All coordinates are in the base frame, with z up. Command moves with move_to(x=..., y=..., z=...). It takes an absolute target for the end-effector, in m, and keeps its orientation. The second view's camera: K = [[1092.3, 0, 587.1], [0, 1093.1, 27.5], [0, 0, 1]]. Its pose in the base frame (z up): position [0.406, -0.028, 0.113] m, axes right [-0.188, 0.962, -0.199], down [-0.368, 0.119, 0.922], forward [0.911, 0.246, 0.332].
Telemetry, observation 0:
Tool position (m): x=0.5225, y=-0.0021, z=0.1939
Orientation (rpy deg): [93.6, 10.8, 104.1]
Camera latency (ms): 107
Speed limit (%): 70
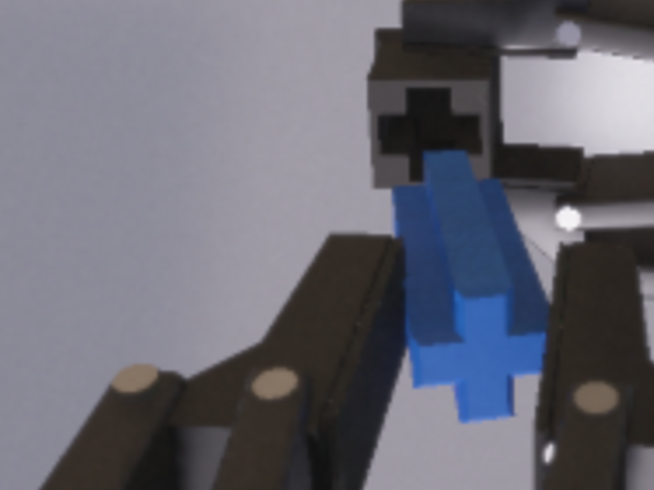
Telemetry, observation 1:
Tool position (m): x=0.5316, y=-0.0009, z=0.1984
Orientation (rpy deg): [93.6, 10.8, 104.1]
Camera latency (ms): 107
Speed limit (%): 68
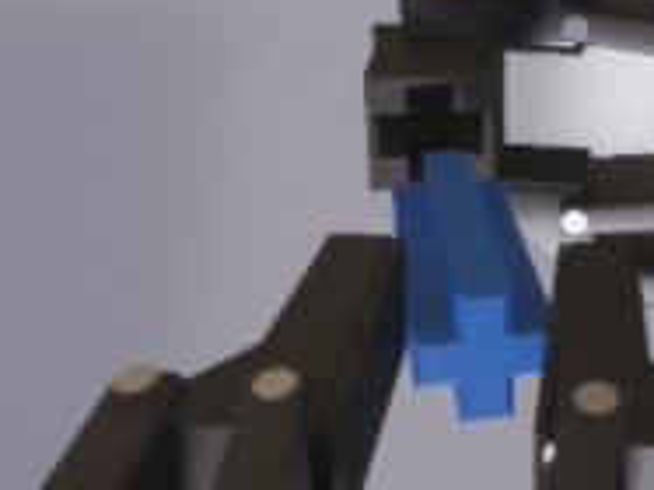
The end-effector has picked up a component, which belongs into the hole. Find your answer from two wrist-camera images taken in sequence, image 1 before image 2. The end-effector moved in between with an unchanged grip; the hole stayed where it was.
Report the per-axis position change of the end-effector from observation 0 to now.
x=0.0091, y=0.0012, z=0.0045
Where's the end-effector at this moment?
x=0.5316, y=-0.0009, z=0.1984
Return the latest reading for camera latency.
107 ms
